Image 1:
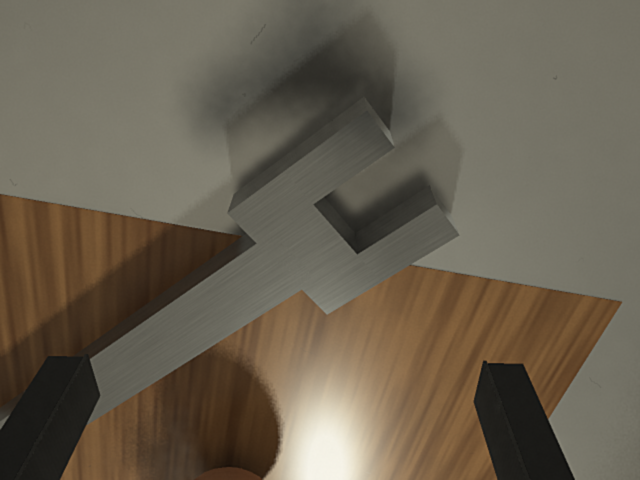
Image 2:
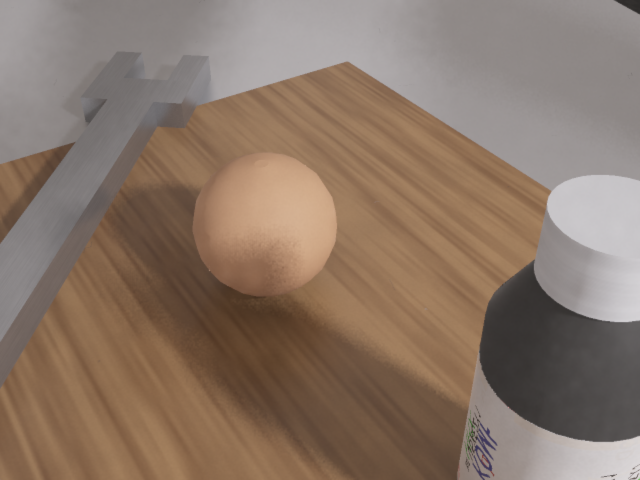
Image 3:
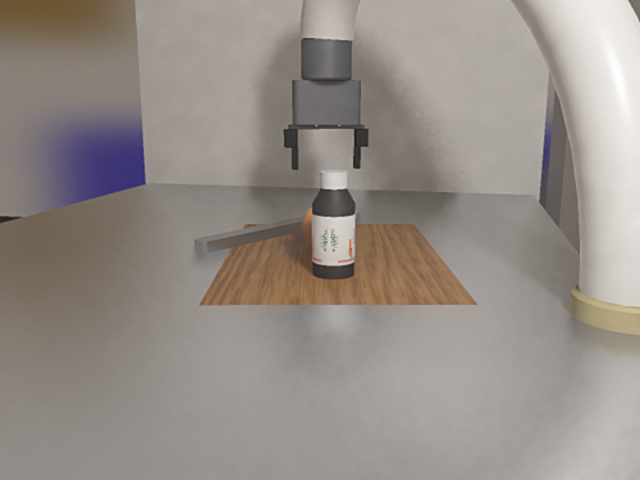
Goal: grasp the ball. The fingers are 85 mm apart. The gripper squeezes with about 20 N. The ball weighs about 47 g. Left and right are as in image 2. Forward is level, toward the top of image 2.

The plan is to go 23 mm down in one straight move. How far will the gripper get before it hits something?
All the way
